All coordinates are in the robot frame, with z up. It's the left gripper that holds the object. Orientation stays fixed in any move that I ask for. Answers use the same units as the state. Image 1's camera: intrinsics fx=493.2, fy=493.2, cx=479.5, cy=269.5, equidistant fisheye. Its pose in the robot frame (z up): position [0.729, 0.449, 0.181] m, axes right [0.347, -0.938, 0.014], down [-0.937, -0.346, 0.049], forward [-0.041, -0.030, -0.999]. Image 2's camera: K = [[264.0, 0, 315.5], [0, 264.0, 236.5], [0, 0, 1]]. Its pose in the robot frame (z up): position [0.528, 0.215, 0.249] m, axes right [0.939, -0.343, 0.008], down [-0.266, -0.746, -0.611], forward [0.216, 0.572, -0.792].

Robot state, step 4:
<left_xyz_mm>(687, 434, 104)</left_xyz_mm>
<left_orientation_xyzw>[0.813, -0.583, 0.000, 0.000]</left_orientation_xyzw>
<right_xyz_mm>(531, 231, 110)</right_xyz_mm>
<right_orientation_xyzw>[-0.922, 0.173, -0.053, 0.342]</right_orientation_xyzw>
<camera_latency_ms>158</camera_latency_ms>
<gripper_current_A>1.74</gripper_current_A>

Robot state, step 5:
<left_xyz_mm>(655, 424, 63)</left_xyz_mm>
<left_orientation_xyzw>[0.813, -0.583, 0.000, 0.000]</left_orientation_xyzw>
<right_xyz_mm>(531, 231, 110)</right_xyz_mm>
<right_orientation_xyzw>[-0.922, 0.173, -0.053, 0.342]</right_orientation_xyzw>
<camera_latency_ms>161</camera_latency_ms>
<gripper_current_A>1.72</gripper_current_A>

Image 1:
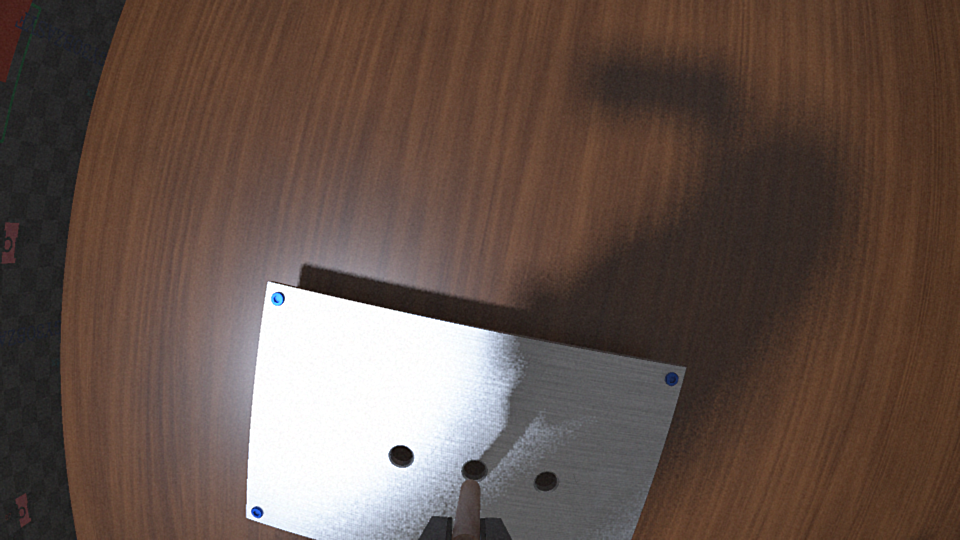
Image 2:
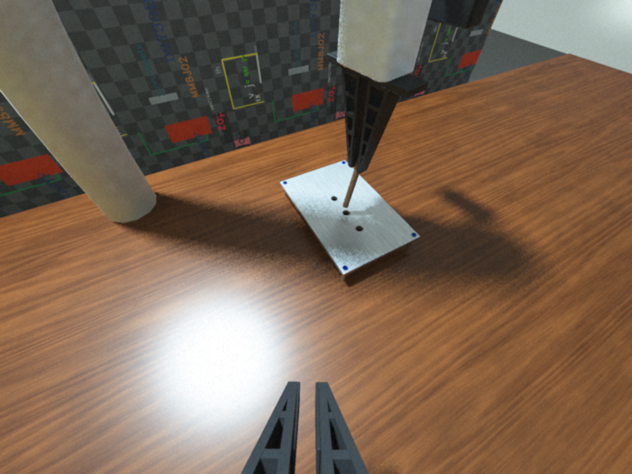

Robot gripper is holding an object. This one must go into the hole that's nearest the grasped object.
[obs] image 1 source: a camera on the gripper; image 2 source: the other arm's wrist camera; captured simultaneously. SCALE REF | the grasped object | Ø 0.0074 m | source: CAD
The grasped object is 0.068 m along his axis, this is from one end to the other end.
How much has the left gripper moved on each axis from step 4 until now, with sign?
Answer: (-32, -10, -41)

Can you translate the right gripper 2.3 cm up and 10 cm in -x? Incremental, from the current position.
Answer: (-100, 0, 23)

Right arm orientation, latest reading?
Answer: [-0.922, 0.173, -0.053, 0.342]
